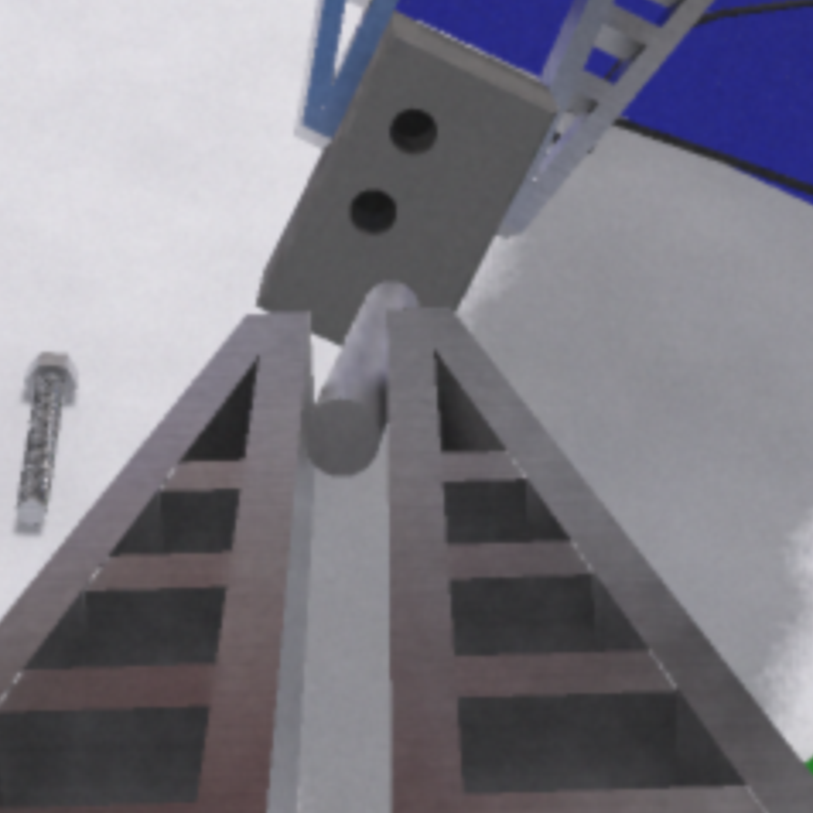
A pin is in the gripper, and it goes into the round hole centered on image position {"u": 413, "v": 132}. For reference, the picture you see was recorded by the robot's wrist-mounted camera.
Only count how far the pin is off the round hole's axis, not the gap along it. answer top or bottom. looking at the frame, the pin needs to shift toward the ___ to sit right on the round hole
top

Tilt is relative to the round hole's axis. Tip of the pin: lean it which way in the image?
Left

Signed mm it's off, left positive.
2 mm

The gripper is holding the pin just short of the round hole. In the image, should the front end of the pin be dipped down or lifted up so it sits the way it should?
up

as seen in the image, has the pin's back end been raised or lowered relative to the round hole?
it's been raised.

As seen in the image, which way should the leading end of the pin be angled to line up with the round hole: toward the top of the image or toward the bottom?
top
